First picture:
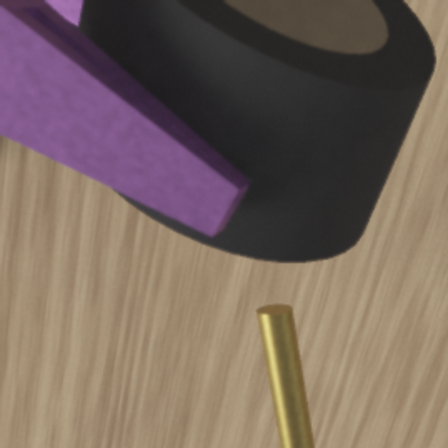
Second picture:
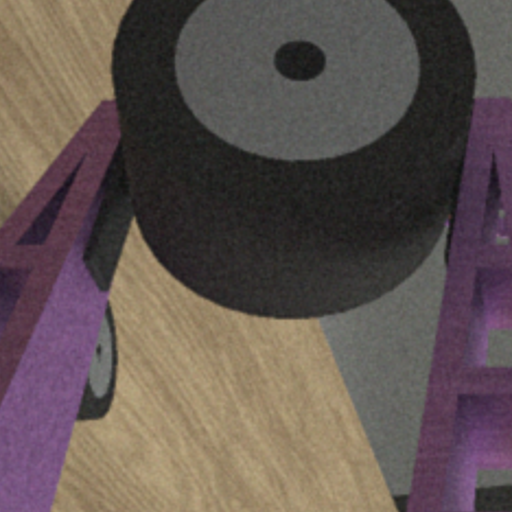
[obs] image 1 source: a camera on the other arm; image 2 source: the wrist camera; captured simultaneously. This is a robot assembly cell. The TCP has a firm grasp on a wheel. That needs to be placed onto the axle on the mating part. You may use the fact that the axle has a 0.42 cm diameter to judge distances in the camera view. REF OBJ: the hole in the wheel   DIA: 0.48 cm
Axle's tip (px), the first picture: (274,309)
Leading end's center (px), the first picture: (224,167)
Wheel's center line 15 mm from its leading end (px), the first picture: (262,43)
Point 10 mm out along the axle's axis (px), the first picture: (259,222)
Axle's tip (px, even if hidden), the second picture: (338,158)
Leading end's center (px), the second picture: (296,182)
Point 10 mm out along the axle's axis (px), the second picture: (317,154)
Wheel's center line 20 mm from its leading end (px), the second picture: (299,70)
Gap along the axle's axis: 16 mm
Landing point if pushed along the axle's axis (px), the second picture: (331,185)
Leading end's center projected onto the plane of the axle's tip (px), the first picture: (249,307)
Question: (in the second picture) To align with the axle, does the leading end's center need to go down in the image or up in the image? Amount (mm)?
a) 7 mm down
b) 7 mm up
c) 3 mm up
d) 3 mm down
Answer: c
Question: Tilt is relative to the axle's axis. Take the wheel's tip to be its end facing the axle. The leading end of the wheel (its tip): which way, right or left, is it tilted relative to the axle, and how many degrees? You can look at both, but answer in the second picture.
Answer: Left, 13°
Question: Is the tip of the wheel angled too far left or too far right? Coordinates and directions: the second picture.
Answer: Too far left
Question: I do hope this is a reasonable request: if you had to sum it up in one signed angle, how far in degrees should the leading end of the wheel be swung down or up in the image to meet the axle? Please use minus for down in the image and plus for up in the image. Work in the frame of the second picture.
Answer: +30°
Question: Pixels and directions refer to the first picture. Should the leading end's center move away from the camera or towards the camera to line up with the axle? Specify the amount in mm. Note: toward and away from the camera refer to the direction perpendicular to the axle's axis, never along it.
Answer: Towards, 2 mm
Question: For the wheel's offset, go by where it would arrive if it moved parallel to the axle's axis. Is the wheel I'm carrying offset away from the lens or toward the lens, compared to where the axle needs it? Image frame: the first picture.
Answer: It's offset away from the lens.
